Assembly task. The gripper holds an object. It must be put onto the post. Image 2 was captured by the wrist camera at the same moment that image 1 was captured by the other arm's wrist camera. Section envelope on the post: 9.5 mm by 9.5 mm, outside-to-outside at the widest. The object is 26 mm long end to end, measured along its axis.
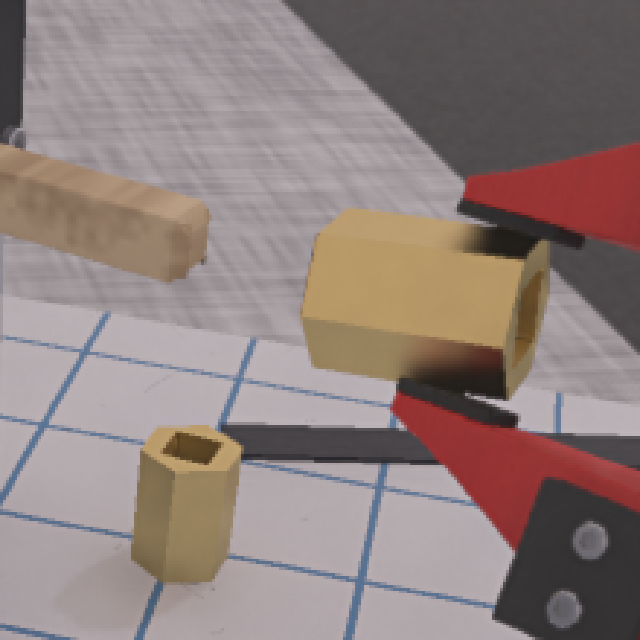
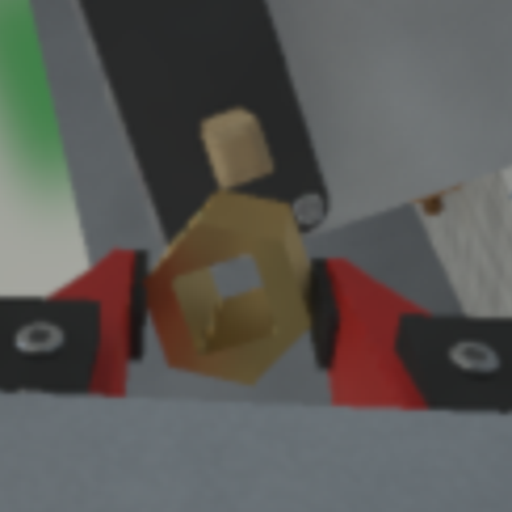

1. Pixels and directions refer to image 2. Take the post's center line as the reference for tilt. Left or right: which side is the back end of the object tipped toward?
Left

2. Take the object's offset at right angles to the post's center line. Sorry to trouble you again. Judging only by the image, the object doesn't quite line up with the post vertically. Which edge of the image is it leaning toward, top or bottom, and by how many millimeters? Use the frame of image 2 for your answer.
Bottom, 12.6 mm
